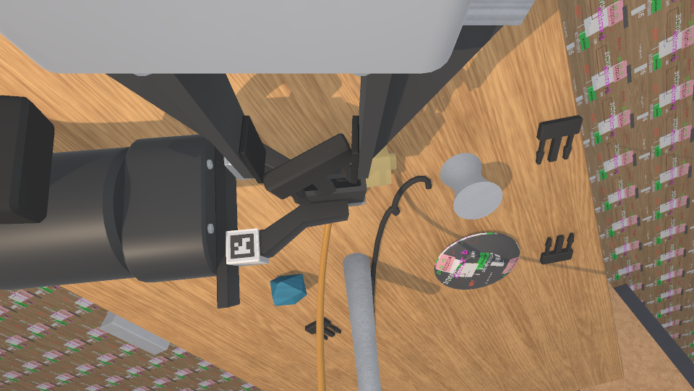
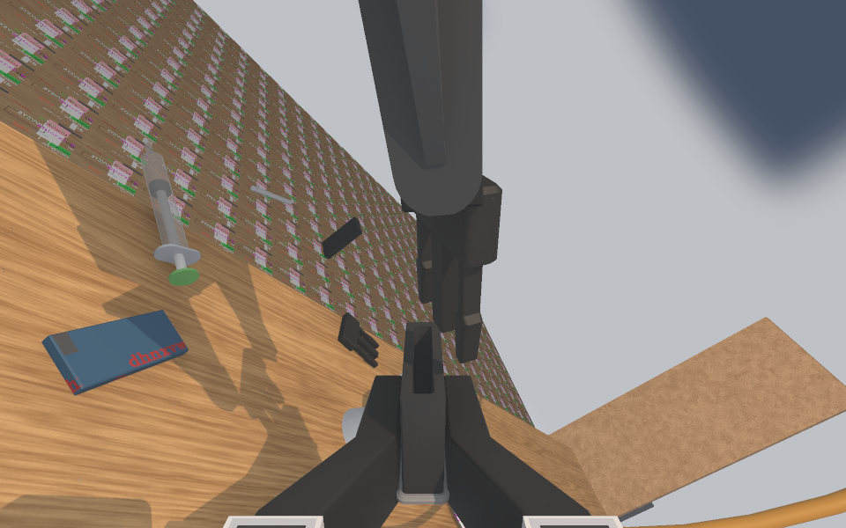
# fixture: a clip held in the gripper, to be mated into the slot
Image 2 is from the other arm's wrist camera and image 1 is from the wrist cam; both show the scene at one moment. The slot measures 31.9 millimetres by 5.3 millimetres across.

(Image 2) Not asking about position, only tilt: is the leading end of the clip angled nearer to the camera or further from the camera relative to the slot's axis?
Further
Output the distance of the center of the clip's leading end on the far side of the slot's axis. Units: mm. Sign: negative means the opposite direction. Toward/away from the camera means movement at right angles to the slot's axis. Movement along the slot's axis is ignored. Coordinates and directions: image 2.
-1
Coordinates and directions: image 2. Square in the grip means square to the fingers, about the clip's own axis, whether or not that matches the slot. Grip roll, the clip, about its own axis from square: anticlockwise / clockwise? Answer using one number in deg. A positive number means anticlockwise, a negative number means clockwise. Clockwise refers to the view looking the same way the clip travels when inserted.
26
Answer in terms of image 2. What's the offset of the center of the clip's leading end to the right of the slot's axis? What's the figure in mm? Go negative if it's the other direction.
6
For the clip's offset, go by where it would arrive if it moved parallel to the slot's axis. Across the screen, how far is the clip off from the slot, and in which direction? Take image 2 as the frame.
6 mm to the right
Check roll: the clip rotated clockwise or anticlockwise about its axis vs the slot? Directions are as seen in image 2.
Anticlockwise
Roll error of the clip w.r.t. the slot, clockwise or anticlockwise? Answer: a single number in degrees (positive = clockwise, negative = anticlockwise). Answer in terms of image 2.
-21
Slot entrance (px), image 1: (330, 184)
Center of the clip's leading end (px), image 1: (329, 190)
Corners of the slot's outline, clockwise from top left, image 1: (299, 182), (360, 176), (361, 185), (299, 191)
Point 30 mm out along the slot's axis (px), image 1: (328, 165)
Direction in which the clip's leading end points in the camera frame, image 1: [0.17, 0.23, 0.96]
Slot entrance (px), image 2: (422, 355)
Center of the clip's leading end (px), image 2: (445, 325)
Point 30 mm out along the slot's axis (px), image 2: (423, 248)
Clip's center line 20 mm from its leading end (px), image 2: (445, 258)
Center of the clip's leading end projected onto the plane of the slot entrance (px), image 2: (444, 356)
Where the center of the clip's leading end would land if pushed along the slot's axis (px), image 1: (330, 194)
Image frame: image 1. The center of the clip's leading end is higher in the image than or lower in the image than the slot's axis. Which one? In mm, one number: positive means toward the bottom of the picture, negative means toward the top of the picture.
6
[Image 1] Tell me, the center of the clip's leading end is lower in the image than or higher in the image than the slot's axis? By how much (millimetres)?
6 mm lower
